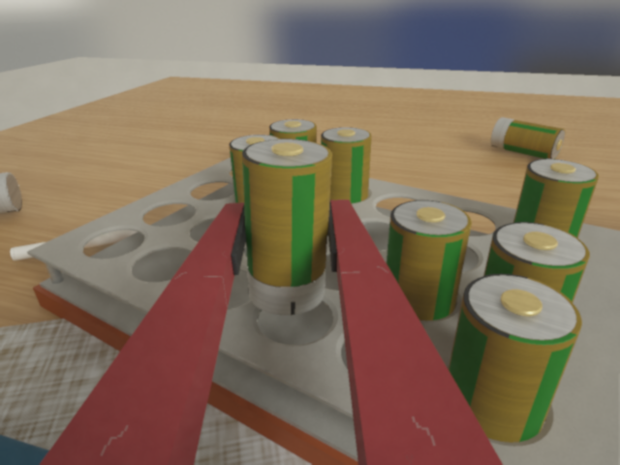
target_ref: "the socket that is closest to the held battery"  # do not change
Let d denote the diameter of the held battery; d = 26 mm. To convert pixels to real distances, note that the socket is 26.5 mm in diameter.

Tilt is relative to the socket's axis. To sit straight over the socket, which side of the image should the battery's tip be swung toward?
Right

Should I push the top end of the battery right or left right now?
Left

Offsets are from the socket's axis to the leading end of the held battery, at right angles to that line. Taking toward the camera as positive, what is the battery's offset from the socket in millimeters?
-3.4 mm

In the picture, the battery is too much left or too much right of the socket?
Too much left

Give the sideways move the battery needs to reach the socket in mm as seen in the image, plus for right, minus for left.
+2.6 mm

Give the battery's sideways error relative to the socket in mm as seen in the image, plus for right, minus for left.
-2.6 mm
